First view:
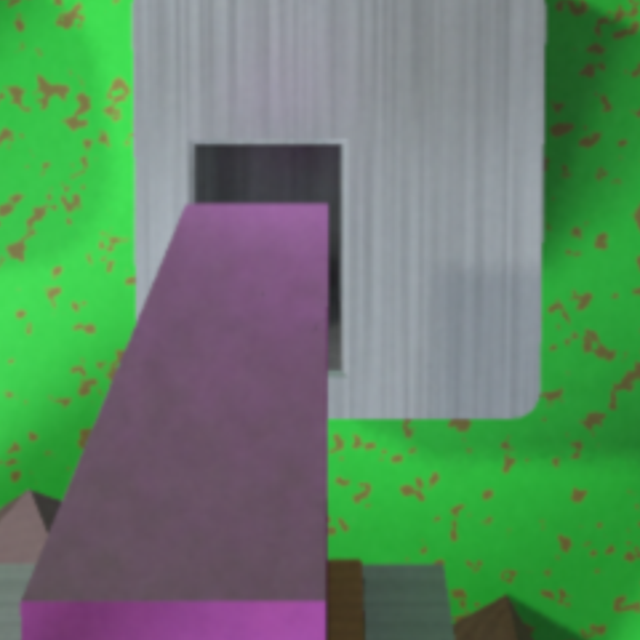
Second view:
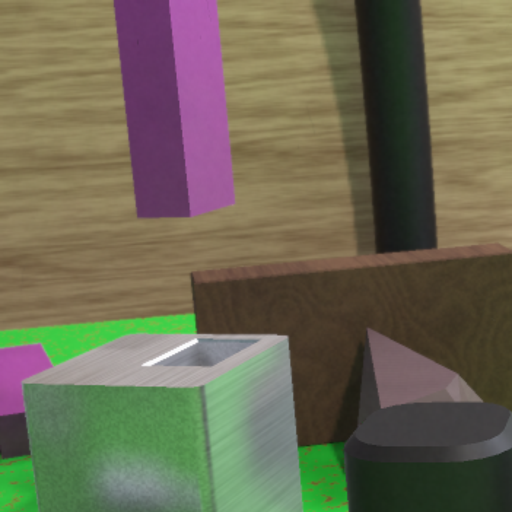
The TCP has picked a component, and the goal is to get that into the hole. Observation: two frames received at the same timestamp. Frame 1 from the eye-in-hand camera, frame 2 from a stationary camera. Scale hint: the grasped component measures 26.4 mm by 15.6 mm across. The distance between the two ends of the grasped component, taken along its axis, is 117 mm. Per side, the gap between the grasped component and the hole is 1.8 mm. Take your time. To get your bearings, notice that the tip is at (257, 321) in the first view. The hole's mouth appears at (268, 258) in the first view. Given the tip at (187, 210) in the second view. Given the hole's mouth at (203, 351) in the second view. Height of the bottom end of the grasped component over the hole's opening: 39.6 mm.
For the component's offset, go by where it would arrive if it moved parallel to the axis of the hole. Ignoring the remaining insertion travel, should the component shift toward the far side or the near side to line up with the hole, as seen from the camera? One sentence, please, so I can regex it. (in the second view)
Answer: It should shift toward the far side.

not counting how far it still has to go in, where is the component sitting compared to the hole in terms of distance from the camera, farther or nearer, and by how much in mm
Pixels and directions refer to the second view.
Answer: nearer, 1 mm
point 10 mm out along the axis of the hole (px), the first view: (265, 274)
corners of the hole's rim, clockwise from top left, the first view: (193, 144), (342, 144), (342, 371), (195, 371)
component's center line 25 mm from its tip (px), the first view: (248, 381)
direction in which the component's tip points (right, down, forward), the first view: [0.00, -0.13, 0.99]
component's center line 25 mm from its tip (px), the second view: (178, 117)
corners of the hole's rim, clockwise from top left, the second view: (145, 364), (197, 339), (258, 339), (210, 365)
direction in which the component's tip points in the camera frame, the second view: [0.05, 0.97, 0.23]
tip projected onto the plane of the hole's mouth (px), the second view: (202, 352)
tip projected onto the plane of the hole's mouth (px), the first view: (268, 251)

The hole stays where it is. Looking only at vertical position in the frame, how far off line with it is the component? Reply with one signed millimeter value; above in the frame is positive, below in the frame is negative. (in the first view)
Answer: +1 mm
